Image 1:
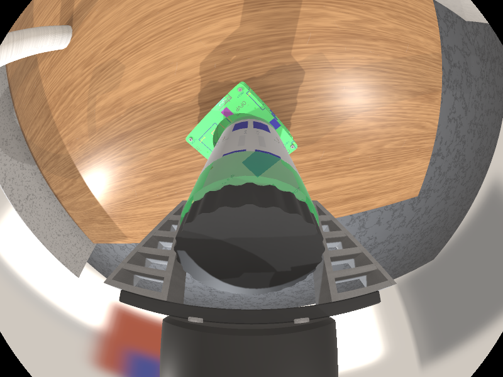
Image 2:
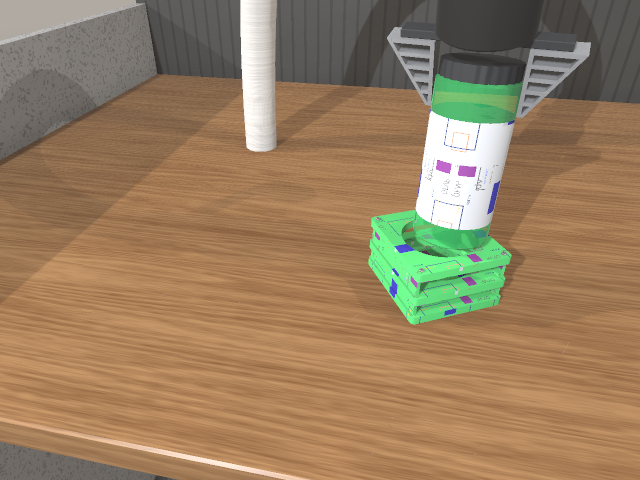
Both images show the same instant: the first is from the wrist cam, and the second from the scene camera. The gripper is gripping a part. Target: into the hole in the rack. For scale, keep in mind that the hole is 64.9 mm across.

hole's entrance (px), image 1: (242, 141)
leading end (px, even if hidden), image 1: (250, 144)
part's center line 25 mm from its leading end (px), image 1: (249, 153)
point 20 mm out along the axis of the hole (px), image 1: (241, 149)
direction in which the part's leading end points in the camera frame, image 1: [-0.01, -0.53, 0.85]
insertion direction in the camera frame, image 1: [0.00, -0.59, 0.80]
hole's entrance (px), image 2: (438, 236)
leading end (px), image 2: (449, 232)
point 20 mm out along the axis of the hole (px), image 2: (441, 216)
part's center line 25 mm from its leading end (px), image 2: (454, 206)
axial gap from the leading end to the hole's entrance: 6.1 mm
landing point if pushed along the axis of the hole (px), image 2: (448, 238)
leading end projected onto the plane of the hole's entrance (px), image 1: (250, 142)
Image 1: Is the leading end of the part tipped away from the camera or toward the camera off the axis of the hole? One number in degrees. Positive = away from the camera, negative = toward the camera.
4
